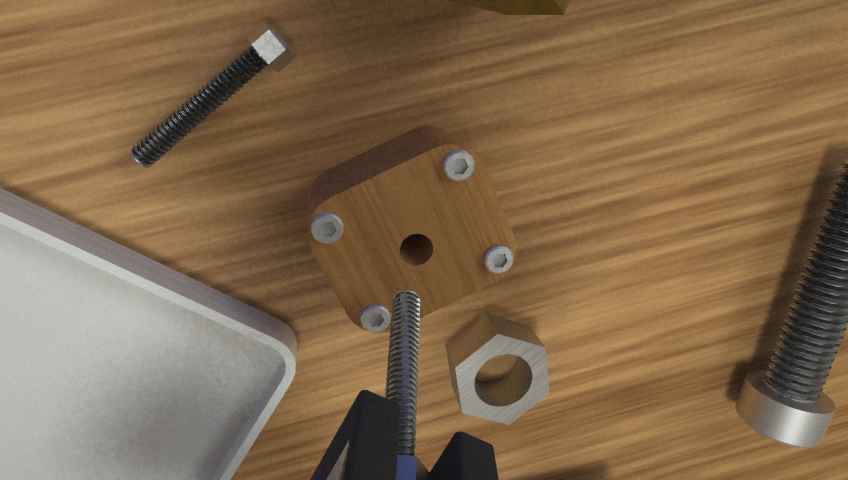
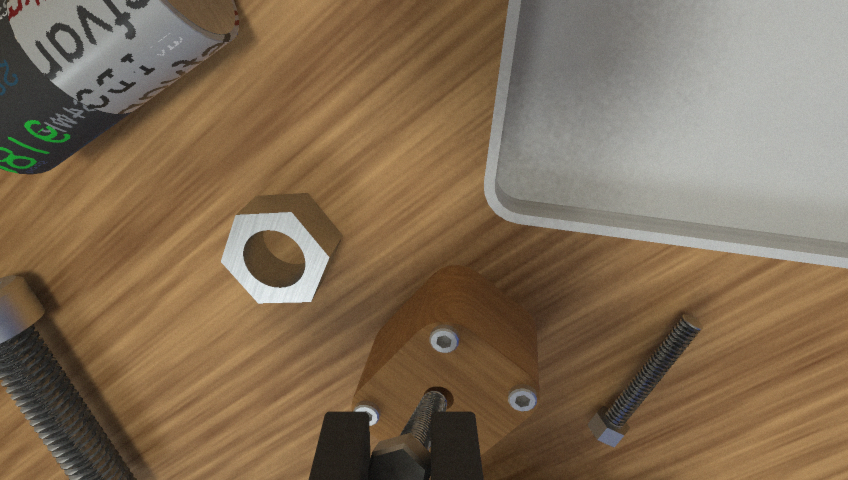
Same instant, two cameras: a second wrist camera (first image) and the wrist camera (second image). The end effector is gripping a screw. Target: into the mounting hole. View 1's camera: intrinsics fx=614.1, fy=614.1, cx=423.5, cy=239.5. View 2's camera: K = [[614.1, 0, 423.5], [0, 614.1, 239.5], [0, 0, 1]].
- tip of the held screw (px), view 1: (406, 298)
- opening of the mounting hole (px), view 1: (416, 249)
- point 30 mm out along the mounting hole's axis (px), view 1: (442, 305)
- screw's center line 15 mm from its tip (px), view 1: (403, 355)
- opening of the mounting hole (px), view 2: (438, 398)
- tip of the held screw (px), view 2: (434, 403)
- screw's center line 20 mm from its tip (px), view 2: (420, 430)
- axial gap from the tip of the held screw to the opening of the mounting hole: 11 mm
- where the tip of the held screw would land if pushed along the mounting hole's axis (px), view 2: (439, 373)
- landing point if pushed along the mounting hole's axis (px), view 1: (399, 278)
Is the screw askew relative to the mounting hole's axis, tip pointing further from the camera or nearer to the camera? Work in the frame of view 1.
nearer
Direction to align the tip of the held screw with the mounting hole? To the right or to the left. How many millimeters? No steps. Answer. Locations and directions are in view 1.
6 mm right
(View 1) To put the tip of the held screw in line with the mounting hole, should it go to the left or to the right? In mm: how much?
6 mm right
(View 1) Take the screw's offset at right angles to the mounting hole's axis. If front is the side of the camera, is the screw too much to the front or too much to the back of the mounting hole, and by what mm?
Too much to the back, 5 mm.
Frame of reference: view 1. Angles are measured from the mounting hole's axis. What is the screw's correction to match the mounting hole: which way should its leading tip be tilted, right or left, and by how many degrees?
Left, 17 degrees
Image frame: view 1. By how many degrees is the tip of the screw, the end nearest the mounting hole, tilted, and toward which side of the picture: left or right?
17° to the right
